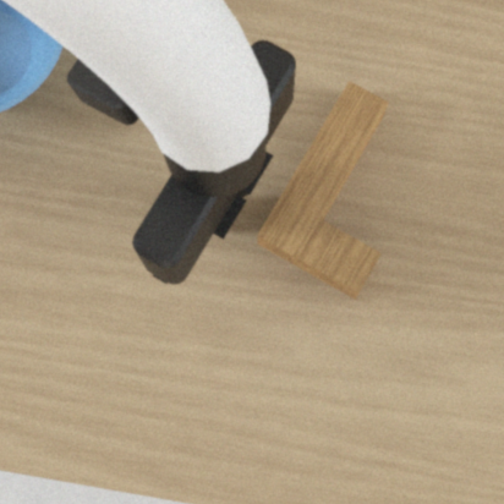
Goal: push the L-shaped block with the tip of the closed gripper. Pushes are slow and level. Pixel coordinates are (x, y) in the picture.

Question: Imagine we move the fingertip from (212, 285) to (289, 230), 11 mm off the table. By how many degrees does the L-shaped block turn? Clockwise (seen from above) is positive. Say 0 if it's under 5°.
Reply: 0
